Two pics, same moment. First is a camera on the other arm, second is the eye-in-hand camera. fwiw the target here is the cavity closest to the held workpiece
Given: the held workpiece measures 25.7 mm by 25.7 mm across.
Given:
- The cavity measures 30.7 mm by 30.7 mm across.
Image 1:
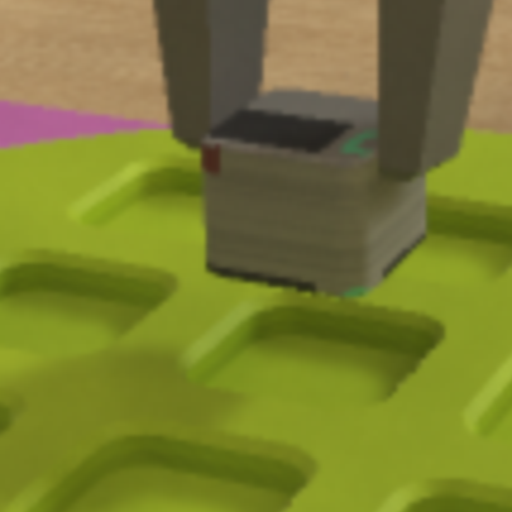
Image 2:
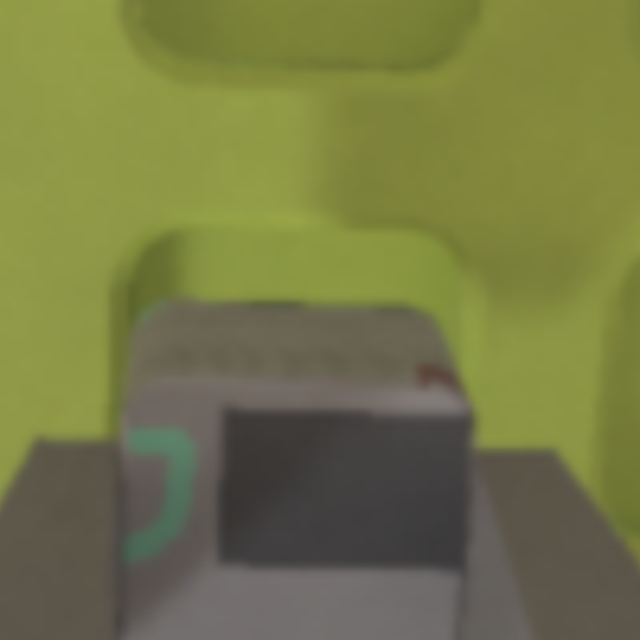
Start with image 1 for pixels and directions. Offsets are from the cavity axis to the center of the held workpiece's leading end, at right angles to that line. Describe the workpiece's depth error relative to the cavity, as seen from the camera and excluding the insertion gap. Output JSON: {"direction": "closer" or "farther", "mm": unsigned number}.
{"direction": "closer", "mm": 1.2}

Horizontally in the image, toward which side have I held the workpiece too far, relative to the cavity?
The right.

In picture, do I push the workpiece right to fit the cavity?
No
